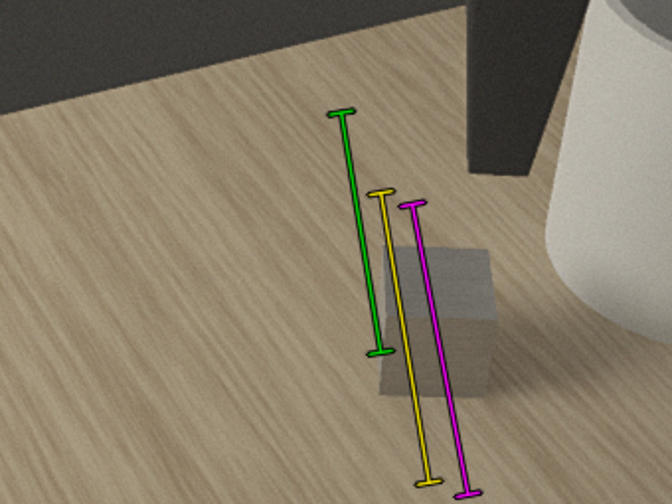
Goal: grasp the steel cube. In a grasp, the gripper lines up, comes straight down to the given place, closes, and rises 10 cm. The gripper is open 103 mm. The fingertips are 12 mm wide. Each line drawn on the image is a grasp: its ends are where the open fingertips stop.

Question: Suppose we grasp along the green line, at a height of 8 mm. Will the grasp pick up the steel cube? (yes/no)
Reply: no
